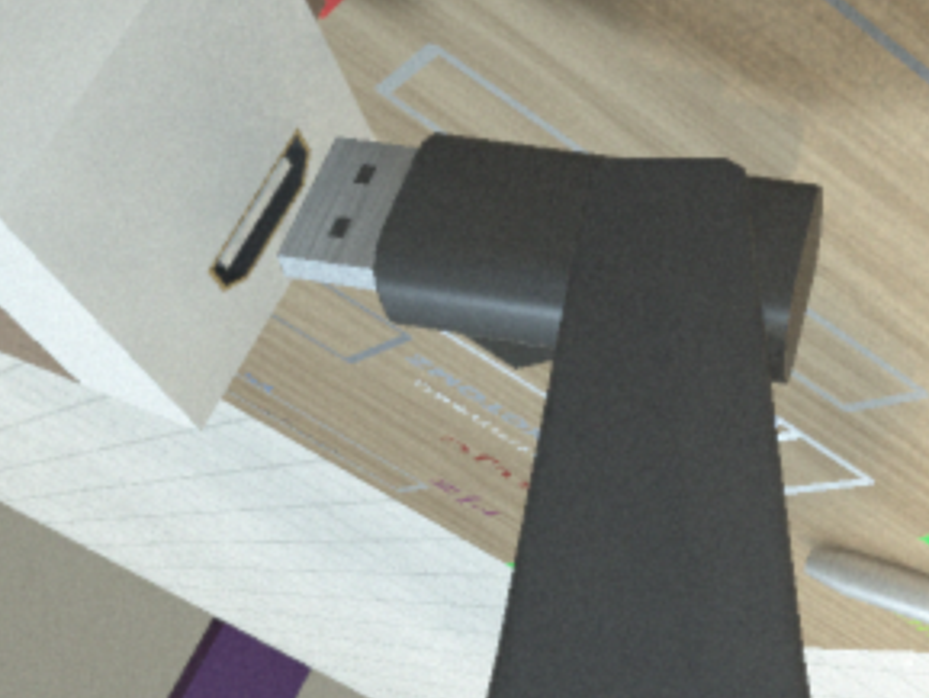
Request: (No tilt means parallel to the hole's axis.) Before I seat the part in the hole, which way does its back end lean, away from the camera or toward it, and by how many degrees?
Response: Away from the camera, by 5 degrees.
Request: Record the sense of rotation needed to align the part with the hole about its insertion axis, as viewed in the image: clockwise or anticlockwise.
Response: anticlockwise
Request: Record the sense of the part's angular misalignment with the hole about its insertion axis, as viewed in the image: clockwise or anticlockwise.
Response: clockwise
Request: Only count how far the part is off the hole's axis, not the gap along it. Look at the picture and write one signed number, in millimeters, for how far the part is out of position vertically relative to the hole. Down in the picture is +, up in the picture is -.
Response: -1.7 mm
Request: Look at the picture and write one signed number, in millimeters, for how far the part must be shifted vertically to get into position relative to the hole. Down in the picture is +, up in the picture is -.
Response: +1.7 mm
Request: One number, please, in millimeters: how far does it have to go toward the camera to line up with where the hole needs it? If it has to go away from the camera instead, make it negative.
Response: -2.3 mm
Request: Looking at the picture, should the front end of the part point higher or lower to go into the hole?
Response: higher
